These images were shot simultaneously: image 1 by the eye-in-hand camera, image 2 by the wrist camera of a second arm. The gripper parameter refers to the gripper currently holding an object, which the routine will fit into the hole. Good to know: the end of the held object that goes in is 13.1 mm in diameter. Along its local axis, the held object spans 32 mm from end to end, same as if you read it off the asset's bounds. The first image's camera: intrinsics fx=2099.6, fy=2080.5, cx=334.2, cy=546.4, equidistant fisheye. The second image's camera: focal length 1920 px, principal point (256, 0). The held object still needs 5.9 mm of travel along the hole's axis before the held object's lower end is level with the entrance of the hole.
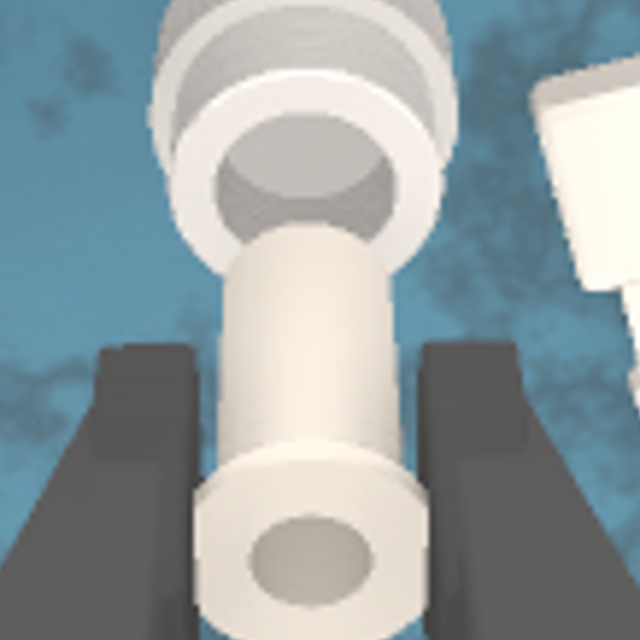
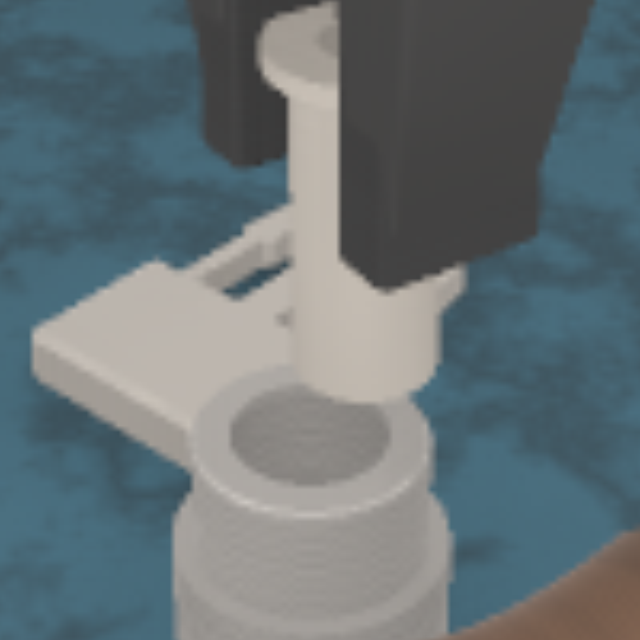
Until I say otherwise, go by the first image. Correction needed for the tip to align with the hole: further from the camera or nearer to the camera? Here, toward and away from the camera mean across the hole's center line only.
Nearer
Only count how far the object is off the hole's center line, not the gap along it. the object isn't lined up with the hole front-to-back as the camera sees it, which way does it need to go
forward, toward the camera
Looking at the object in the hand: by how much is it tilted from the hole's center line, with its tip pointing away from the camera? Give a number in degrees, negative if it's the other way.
0.0
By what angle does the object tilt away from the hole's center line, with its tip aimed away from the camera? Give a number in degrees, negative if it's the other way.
0.0
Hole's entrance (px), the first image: (305, 191)
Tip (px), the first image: (307, 293)
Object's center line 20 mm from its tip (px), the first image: (309, 450)
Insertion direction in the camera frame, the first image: [-0.02, -0.66, 0.75]
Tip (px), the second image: (364, 357)
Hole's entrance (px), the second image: (310, 433)
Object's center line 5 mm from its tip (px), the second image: (364, 311)
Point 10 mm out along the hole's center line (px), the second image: (309, 340)
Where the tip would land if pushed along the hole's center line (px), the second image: (364, 411)
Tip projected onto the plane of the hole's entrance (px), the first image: (306, 252)
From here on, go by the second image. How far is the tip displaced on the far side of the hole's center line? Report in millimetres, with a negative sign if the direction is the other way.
3
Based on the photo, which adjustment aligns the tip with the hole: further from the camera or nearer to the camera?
Nearer
